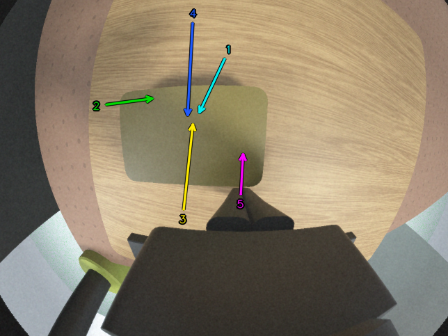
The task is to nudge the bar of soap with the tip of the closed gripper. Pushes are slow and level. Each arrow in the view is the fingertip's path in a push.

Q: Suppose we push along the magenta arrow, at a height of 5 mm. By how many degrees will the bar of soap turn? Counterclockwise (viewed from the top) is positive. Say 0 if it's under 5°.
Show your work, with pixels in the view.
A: The push goes from (240, 194) to (243, 154).
In the view, it goes mostly up.
The center of mass is at (190, 134).
The push's line passes right of the center of mass.
Pushing up, right of the center of mass, turns it counterclockwise.
Answer: 20
